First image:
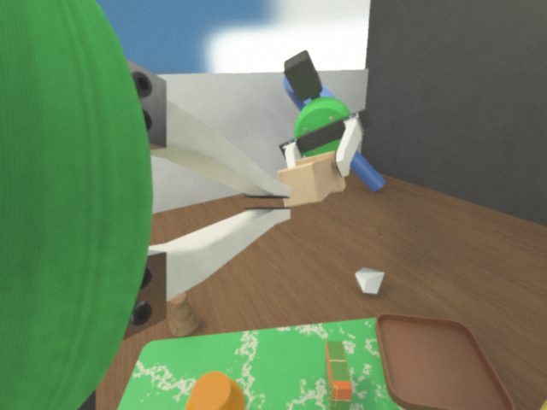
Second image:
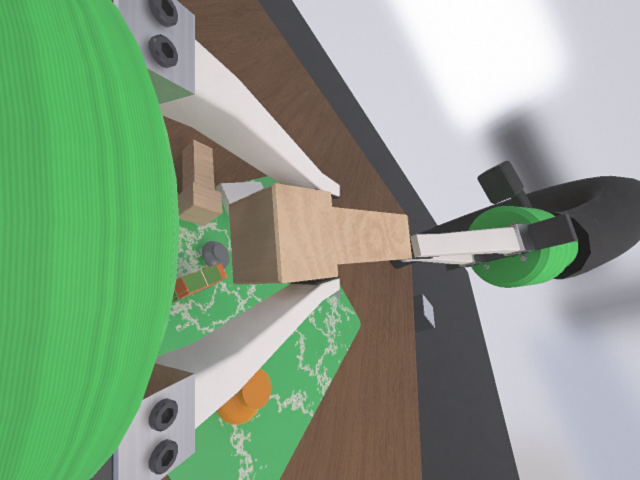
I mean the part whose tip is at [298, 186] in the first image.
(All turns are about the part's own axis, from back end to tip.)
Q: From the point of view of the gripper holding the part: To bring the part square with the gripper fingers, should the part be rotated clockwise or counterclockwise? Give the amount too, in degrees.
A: 7° clockwise

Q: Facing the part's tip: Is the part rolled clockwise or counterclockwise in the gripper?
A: clockwise
